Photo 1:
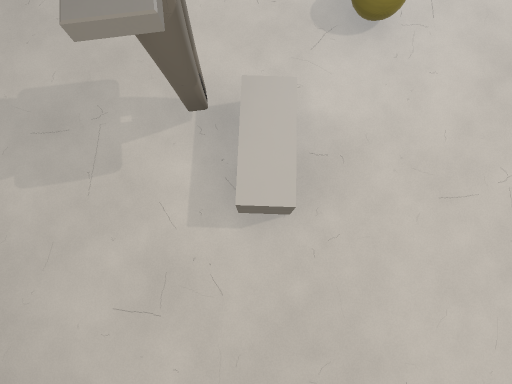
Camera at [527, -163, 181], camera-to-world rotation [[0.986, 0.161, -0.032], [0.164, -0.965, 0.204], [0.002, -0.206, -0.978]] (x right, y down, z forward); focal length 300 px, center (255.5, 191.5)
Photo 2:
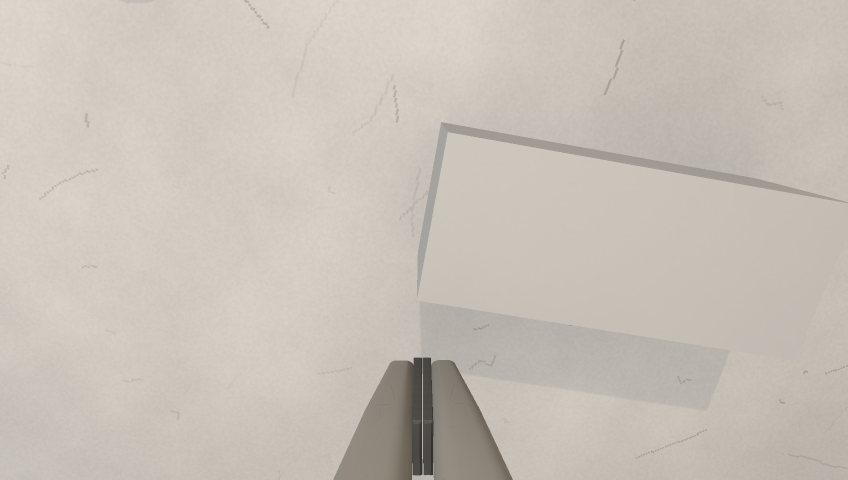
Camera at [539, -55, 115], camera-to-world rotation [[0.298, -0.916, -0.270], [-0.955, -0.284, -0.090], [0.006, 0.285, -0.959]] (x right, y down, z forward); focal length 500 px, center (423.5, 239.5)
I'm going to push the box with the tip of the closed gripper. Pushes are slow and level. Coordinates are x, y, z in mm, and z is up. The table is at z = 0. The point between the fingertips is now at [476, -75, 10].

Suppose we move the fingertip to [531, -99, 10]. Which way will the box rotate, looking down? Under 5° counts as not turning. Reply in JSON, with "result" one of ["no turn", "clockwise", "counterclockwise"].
{"result": "clockwise"}
